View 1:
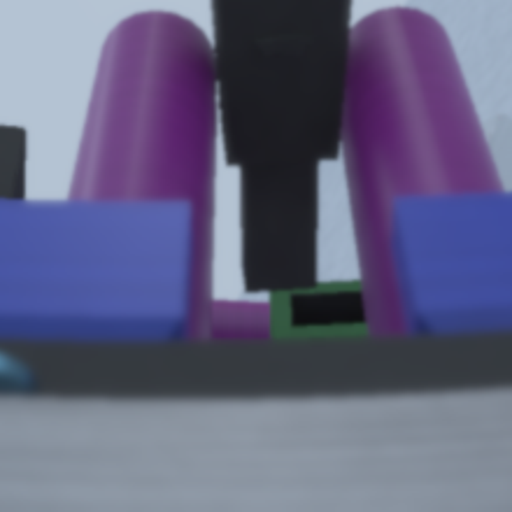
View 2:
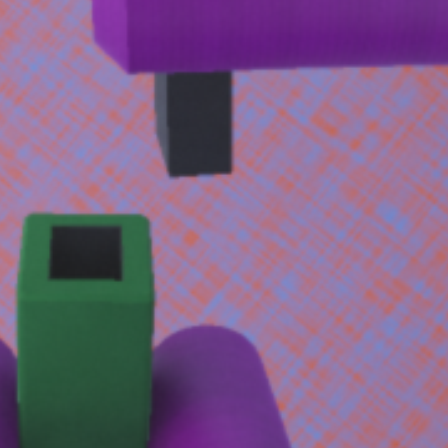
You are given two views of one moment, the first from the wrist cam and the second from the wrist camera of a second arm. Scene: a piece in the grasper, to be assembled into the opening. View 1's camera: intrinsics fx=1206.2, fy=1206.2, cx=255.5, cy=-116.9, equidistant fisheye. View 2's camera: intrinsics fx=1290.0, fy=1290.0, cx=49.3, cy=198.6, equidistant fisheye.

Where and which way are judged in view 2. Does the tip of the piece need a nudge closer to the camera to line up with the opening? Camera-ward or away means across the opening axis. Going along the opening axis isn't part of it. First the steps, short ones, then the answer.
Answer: View 2: tip at (192, 155), opening at (86, 251)
View 1: tip at (278, 278), opening at (328, 308)
Let g be the gap along the axis, d the offset away from view 2's camera, and s the offset to the right in view 2
s ≈ 7.6 mm
In view 2 it looks 6.8 mm out along the axis: 0.87 g + 0.5 d - 0.02 s = 6.8
In view 1 it looks -5.0 mm across the axis (right is positive): 1.0 d + 0.02 s = -5.0
Solving: g = 11.0 mm, d = -5.2 mm
Final answer: no

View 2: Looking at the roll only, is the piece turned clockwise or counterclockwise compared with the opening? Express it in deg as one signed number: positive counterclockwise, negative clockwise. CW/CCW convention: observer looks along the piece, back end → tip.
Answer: 5

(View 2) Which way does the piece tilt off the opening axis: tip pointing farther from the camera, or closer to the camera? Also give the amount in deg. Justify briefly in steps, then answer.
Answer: Tip at (192, 155)
10 mm back along its center line: (191, 17)
If it were straight, that would be at (199, 19)
The difference has a component of 1.2 px farther from the camera
At about 5.09 px/mm, that's 1.2 / 5.09 = 0.2 mm
Its back end leans asin(0.2 / 10) = 1° that way, so its tip points closer to the camera
Final answer: 1° closer

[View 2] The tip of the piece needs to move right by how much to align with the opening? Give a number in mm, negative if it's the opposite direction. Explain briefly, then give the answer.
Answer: Tip at (192, 155), opening at (86, 251)
Gap along the axis ≈ 11.0 mm
Pushed straight in, it lands at (185, 290)
Its miss has a component of 100.8 px right
Scale that way ≈ 13.3 px/mm
Offset = 100.8 / 13.3 = 7.6 mm
Final answer: -7.6

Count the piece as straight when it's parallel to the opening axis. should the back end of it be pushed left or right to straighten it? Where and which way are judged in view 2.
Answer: right

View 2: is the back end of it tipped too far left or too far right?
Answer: left
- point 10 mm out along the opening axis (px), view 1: (328, 239)
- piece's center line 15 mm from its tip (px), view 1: (278, 153)
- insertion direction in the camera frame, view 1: [0.04, 0.93, 0.37]
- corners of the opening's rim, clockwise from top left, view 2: (52, 225), (120, 226), (122, 279), (49, 278)
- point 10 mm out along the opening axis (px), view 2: (87, 133)
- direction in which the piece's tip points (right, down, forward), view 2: [0.06, 0.90, 0.44]
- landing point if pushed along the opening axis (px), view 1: (281, 355)

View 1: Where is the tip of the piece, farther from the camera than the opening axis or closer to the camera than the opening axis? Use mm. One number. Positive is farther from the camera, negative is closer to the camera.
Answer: -7.6

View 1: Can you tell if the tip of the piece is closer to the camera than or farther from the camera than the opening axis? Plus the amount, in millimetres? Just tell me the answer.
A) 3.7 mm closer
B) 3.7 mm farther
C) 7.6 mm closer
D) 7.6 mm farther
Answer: C
